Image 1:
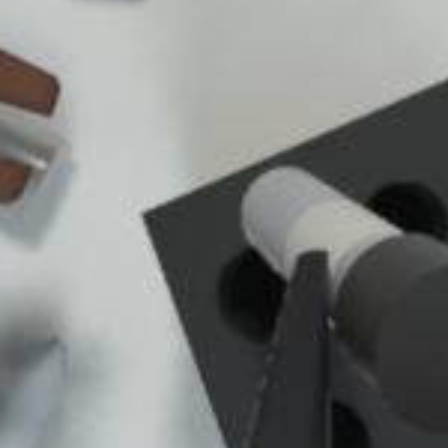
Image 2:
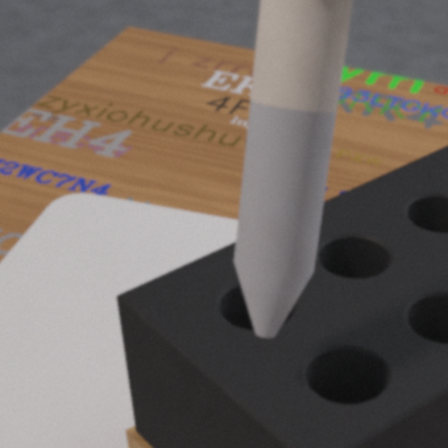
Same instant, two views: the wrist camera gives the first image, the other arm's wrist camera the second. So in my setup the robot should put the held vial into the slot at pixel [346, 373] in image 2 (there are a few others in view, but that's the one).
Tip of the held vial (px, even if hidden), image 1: (265, 196)
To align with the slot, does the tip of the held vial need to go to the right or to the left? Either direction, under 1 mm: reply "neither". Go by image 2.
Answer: Right
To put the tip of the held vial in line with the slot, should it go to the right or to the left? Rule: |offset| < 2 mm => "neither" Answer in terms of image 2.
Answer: Right
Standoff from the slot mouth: 12.3 mm
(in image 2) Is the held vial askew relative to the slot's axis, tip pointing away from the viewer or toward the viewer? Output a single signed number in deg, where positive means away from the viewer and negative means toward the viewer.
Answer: -21
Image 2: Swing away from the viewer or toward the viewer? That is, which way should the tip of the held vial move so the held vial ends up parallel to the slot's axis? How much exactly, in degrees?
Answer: Away, 21 deg
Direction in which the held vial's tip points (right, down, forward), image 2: [-0.12, 0.89, 0.44]
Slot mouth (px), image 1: (262, 291)
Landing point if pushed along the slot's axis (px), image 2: (265, 384)
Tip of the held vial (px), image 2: (265, 334)
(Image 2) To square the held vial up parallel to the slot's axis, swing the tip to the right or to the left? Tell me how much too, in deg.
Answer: Right, 5 deg
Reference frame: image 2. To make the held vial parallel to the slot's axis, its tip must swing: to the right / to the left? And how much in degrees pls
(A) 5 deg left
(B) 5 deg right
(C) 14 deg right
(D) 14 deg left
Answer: B
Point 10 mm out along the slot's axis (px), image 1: (257, 295)
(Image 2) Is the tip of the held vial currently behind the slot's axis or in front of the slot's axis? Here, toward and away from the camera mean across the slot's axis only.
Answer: In front
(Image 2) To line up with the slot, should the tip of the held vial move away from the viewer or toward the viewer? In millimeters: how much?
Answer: Away, 4.3 mm
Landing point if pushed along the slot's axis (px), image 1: (270, 197)
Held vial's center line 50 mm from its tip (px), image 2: (303, 29)
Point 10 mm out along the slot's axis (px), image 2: (350, 333)
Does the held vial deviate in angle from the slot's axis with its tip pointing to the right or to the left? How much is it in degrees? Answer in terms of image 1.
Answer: Left, 18 deg
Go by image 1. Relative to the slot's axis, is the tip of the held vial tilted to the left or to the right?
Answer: Left
